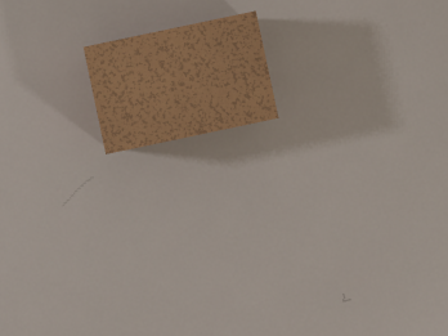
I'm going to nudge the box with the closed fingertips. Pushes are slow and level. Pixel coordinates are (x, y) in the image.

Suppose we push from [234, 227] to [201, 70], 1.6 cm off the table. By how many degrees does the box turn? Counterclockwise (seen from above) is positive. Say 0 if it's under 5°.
41
